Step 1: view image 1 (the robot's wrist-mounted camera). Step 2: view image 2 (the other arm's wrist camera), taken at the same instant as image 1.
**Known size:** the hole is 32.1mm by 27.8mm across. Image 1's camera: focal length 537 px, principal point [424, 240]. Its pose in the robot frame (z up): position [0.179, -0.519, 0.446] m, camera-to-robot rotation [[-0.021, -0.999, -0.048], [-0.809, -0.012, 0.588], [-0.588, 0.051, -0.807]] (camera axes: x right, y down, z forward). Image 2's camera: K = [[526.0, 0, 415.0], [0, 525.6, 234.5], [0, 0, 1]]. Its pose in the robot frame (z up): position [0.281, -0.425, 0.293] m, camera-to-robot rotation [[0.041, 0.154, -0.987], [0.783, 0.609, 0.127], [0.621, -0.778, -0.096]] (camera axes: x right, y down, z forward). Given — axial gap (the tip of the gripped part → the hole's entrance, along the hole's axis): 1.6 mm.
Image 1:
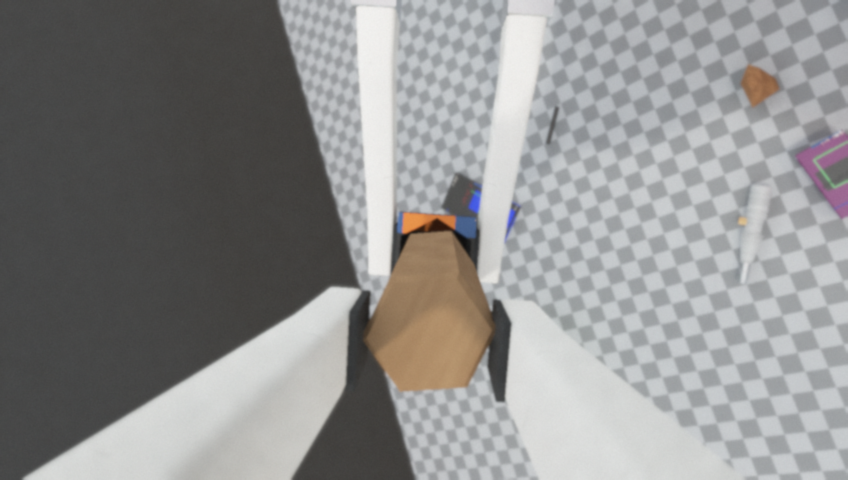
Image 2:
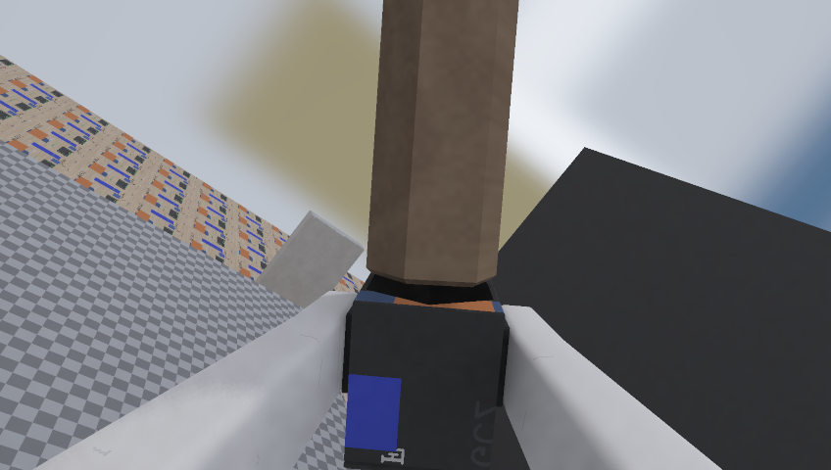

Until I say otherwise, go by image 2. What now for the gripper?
Tilt the gripped part's rear end 4 degrees nearer to the camera, pivoting on its leading end. Roll it 22 degrees anticlockwise, as seen from its rear end. Move the gripped part 3 mm nearer to the camera. Then push it straight in.
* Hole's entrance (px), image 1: [434, 258]
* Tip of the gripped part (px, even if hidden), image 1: [433, 266]
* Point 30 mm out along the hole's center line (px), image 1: [433, 266]
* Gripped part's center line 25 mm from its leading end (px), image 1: [432, 279]
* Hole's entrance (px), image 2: [430, 285]
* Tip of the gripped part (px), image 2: [431, 276]
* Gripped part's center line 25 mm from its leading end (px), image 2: [439, 170]
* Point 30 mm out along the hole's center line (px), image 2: [440, 155]
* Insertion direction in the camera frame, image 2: [-0.07, 0.99, 0.15]
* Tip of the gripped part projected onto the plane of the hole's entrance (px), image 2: [431, 282]
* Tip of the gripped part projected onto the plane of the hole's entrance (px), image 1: [433, 266]

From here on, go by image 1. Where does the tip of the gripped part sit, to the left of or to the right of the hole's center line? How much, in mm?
0 mm
